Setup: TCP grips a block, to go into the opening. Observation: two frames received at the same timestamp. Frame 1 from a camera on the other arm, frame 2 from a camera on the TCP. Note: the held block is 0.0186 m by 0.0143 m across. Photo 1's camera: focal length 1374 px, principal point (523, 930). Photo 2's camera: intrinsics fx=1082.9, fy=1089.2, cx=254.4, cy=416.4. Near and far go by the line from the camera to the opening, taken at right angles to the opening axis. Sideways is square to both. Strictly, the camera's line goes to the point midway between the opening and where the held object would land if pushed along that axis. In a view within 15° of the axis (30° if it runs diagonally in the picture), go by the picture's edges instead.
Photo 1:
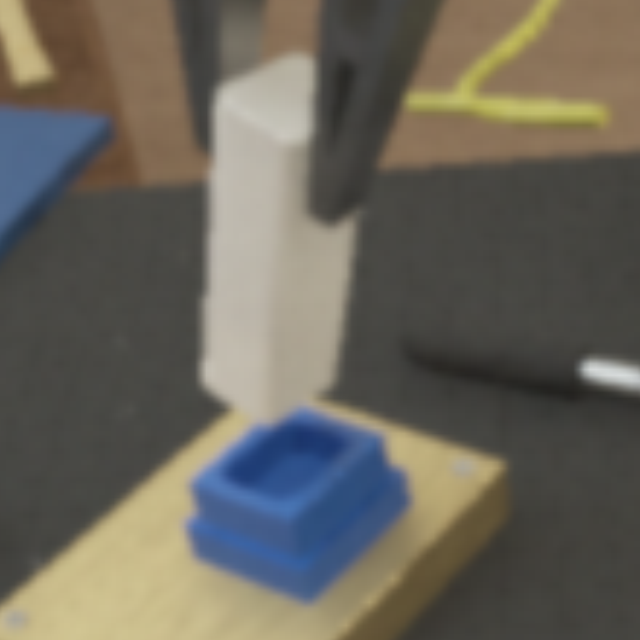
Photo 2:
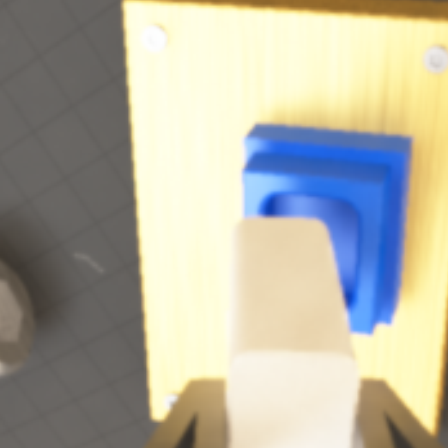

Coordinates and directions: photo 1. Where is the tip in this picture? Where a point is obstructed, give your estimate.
(269, 382)
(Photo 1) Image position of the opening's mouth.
(286, 455)
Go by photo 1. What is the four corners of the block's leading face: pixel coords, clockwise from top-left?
(200, 383), (271, 338), (335, 381), (267, 428)
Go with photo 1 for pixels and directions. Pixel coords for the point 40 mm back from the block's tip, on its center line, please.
(292, 138)
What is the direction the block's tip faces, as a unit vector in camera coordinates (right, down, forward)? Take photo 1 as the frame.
[-0.23, 0.51, 0.83]
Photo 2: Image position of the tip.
(277, 276)
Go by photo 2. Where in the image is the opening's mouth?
(308, 256)
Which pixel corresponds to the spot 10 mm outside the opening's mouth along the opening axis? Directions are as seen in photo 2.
(293, 284)
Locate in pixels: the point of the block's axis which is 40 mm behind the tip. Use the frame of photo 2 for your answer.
(289, 403)
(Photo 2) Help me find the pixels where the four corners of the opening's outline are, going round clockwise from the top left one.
(262, 193), (358, 203), (352, 316), (262, 304)
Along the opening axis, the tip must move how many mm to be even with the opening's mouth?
12 mm
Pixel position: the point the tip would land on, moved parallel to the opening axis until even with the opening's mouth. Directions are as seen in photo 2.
(296, 243)
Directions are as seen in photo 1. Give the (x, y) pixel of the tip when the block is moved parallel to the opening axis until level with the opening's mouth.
(284, 446)
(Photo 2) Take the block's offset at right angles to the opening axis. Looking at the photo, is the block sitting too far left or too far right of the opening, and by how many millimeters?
Too far left, 3 mm
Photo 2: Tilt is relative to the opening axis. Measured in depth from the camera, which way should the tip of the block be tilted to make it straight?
Toward the camera
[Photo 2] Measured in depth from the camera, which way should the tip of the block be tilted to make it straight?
Toward the camera
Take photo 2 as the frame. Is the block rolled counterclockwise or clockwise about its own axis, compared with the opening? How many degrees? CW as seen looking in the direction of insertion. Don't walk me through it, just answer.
clockwise, 2°
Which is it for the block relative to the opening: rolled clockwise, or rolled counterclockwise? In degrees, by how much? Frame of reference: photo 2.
clockwise, 2°
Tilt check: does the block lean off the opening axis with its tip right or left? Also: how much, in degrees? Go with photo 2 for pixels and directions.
left, 12°
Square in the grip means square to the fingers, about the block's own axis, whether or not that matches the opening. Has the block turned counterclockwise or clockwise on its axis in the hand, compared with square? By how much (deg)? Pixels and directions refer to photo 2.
clockwise, 2°
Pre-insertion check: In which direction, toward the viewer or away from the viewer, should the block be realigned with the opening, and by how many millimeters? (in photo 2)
Away from the viewer, 1 mm
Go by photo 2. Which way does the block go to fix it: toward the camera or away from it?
Away from the camera, 1 mm.
